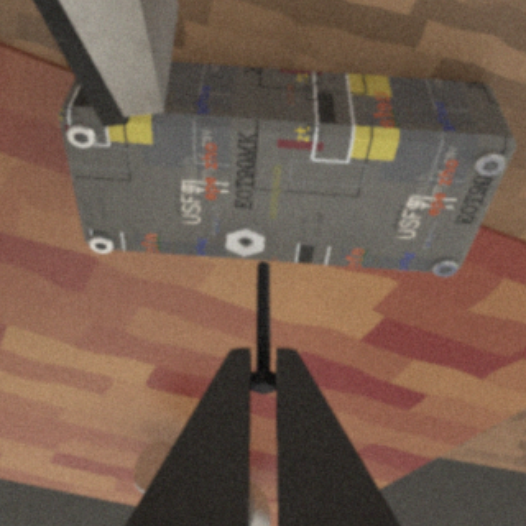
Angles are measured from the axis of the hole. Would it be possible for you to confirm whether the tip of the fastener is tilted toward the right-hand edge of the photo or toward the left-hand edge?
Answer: It is tilted toward the left-hand edge.

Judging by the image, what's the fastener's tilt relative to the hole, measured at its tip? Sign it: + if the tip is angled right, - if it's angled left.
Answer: -2°

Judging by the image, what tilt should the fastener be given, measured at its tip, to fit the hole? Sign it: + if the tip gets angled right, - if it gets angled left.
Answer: 2°

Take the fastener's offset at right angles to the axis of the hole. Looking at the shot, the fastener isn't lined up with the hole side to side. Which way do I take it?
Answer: Left

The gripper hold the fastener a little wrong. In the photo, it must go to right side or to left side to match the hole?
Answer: Left side

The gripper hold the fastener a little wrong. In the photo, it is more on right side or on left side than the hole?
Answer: Right side

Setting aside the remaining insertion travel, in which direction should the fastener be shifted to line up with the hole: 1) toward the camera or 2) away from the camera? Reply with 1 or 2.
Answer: 2

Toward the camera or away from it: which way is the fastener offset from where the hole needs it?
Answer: Toward

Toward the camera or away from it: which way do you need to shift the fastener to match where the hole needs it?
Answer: Away
